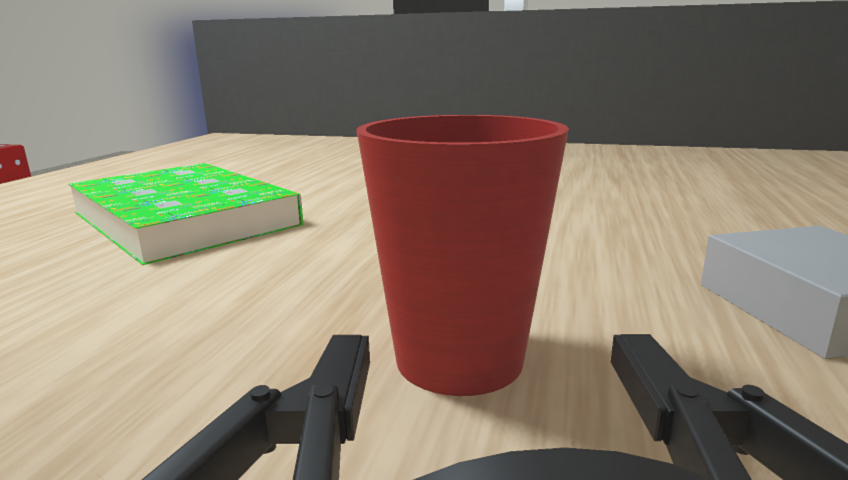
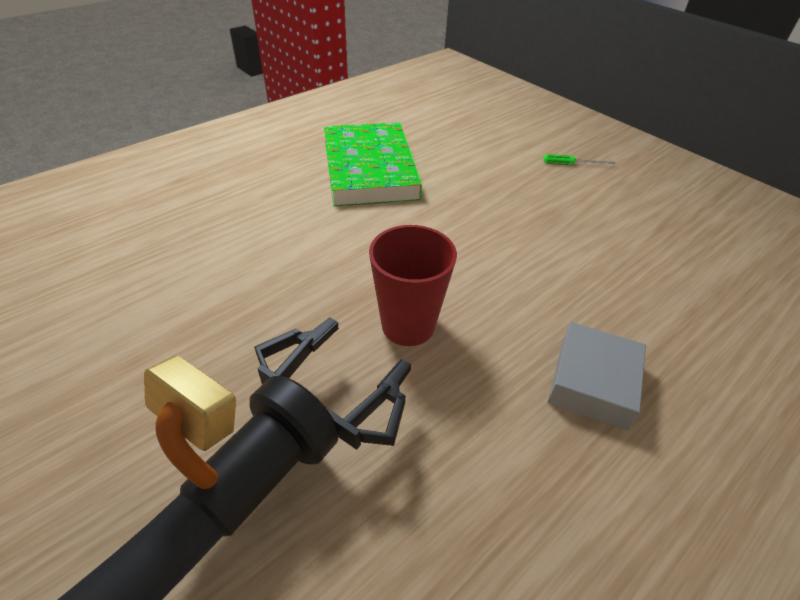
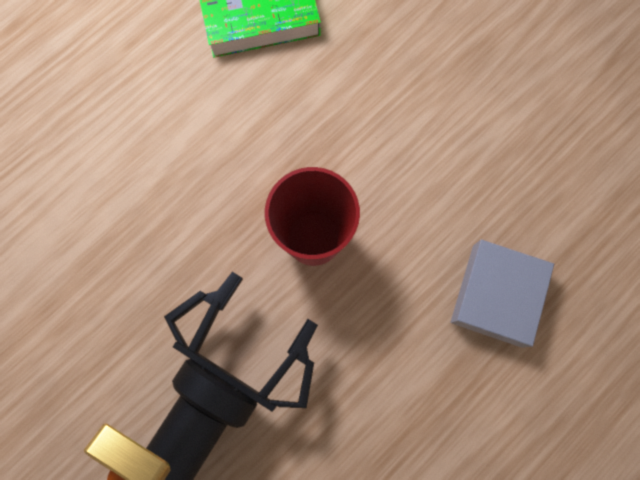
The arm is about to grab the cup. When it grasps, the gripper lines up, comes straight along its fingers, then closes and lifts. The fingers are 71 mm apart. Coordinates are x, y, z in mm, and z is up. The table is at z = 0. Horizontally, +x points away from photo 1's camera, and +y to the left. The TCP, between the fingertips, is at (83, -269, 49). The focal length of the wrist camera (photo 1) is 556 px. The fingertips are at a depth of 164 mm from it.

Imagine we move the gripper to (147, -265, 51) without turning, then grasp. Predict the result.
It's held firmly, and lifts cleanly.
